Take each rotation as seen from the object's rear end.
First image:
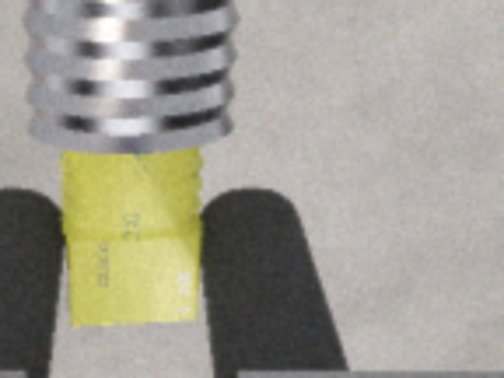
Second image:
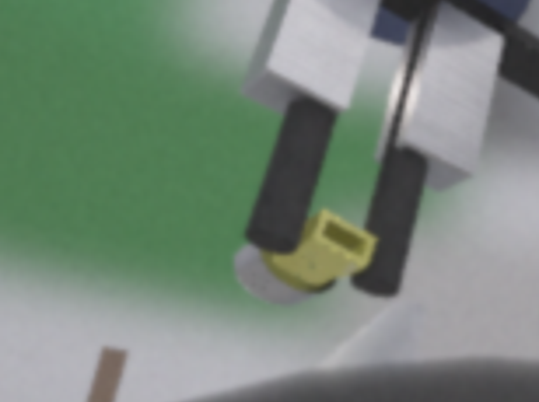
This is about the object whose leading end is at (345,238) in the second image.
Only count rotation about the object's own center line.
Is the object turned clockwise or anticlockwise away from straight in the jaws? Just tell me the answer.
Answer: anticlockwise
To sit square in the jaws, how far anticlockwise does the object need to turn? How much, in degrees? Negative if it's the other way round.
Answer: -5
